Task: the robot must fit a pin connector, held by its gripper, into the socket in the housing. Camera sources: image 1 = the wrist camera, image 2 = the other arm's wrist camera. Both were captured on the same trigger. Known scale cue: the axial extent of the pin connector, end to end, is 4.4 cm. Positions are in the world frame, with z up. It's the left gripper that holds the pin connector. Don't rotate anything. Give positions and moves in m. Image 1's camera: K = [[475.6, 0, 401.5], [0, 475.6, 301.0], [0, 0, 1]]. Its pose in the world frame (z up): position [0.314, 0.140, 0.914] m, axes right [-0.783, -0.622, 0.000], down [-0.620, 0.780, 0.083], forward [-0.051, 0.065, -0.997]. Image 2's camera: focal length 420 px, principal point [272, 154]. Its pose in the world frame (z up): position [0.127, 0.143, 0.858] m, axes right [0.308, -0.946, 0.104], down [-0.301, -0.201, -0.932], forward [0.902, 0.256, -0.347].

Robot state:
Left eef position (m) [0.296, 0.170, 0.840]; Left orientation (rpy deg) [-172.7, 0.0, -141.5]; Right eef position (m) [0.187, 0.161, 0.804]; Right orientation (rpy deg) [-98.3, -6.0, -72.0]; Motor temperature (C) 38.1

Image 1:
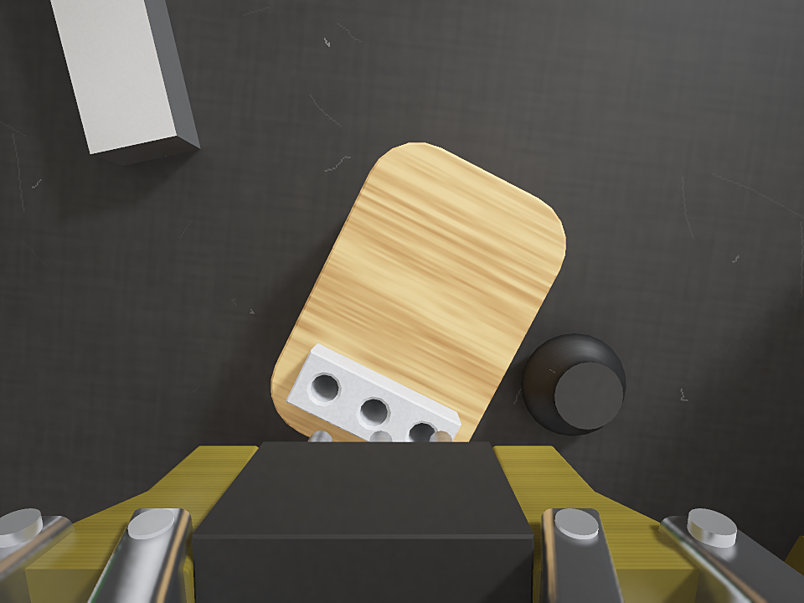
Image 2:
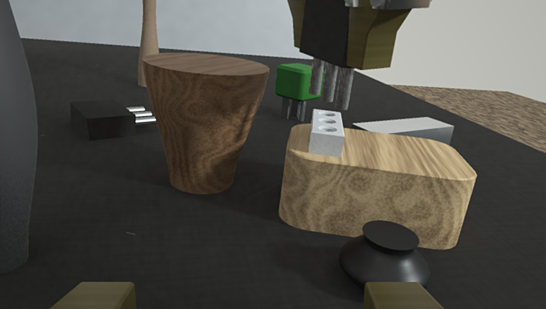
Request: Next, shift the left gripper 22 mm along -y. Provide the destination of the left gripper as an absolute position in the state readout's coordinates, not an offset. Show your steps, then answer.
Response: Now at [0.296, 0.170, 0.840]
Move by [0.000, -0.022, 0.000]
x: 0.296 + 0.000 = 0.296
y: 0.170 - 0.022 = 0.148
z: 0.840 + 0.000 = 0.840
Answer: [0.296, 0.148, 0.840]

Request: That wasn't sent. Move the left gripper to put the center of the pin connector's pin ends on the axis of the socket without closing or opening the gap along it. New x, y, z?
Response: [0.299, 0.169, 0.840]
